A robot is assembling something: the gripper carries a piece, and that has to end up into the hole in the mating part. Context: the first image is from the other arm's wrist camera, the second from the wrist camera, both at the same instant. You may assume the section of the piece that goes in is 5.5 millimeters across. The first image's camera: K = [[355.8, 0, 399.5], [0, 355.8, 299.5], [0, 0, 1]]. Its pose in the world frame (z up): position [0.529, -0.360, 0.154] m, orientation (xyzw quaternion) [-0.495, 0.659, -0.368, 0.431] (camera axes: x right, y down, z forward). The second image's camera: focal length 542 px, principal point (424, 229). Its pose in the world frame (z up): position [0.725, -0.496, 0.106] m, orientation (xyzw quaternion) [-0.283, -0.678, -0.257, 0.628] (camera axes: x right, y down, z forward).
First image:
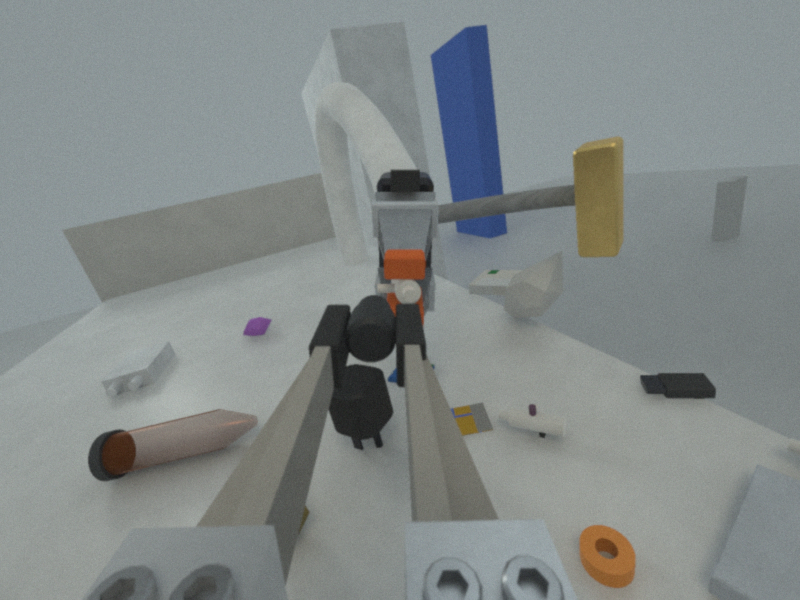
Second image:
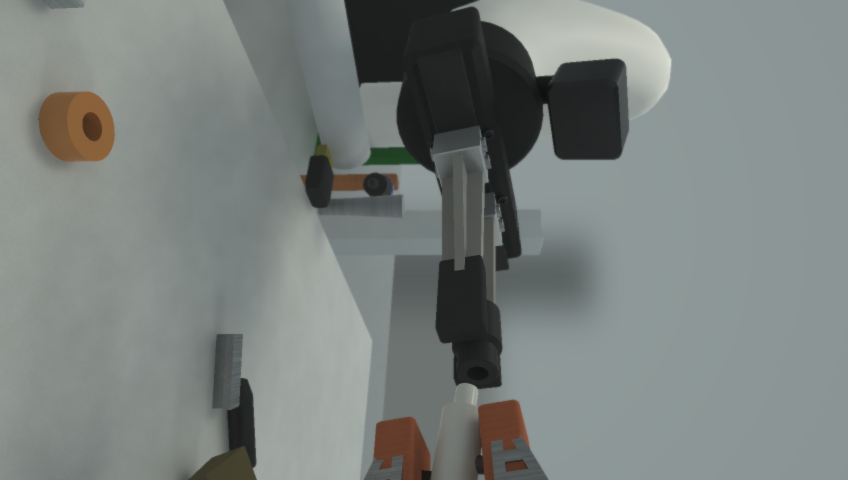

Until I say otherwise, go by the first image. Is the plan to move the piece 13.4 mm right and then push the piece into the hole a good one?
No. That move goes the wrong way. Tilt the piece's rear end 4.1° right and 8.6° toward the camera, pivoting on its tip. Move the piece 13.4 mm left. Then guide it straight in.
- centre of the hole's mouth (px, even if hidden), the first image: (374, 310)
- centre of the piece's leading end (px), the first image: (410, 295)
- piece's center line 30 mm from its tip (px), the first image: (402, 282)
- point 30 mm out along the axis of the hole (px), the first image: (377, 283)
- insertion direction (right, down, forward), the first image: [0.02, 0.36, -0.93]
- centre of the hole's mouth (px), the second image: (477, 373)
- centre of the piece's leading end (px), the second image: (467, 388)
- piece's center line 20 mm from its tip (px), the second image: (455, 469)
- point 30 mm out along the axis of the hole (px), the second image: (479, 476)
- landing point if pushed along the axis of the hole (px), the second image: (467, 342)
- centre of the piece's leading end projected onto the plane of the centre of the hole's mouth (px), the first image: (412, 310)
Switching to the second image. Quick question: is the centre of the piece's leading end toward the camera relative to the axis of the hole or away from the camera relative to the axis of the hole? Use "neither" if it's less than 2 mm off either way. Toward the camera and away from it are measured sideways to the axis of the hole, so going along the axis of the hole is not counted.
toward
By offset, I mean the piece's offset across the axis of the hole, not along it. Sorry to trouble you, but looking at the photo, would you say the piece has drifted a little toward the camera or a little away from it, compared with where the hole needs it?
toward
